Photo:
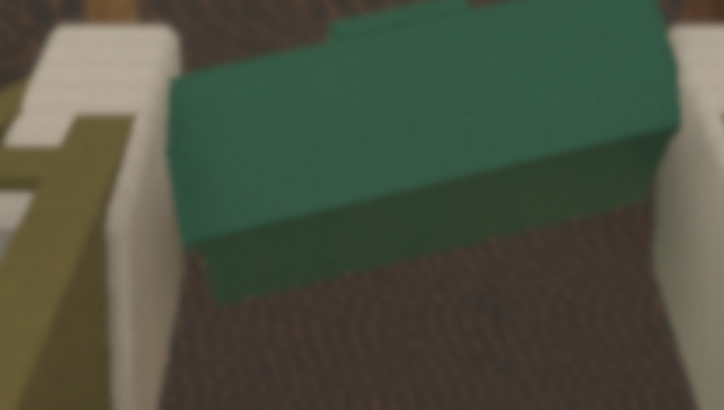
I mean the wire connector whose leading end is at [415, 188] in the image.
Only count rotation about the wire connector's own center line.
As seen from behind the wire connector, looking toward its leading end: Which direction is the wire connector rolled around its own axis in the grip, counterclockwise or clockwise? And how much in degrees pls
13° counterclockwise

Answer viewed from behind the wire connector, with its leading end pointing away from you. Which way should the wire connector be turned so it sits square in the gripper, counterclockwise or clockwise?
Clockwise

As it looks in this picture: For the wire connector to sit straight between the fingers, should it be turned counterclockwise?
No
